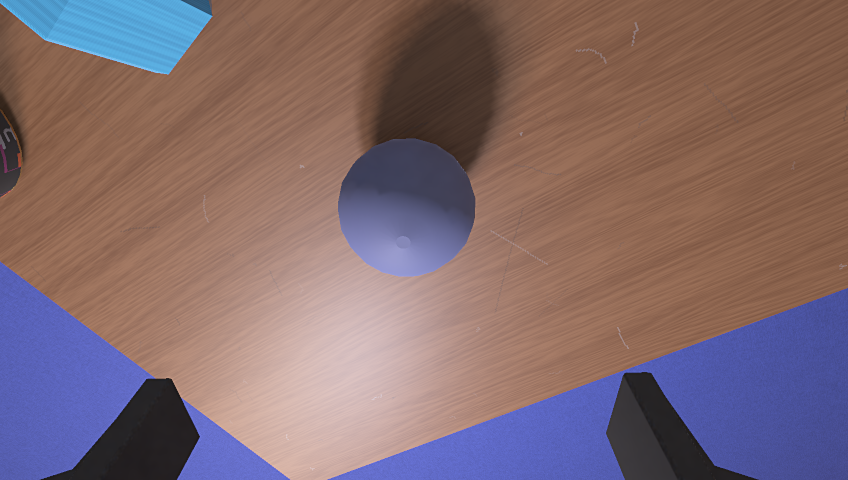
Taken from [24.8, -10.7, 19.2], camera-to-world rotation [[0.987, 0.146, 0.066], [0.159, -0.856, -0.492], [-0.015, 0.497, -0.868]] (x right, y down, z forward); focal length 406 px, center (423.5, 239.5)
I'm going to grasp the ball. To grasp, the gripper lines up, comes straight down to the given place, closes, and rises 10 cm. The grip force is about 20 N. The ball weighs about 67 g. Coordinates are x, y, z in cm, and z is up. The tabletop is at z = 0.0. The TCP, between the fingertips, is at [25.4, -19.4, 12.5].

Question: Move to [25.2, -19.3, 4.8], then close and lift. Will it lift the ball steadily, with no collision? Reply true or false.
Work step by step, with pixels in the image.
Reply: Open fingertips: [277, 251] and [535, 245]
Their height above the table: 4.8 cm
Way in: clear.
The fingers overlap it by 1.1 cm from their tips.
They meet a corner or a slope.
That's too steep for friction to hold.
Answer: false

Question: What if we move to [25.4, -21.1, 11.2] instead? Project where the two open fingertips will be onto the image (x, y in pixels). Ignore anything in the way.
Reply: [216, 410] and [573, 406]

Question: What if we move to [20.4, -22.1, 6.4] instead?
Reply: [146, 310] and [407, 305]

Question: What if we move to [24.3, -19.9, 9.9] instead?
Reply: [195, 345] and [537, 340]

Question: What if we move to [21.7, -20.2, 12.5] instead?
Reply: [42, 412] and [455, 408]

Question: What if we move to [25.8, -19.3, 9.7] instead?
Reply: [246, 333] and [591, 327]

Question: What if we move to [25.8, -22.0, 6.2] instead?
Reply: [281, 322] and [537, 317]

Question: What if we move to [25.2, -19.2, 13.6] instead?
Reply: [150, 444] and [623, 441]
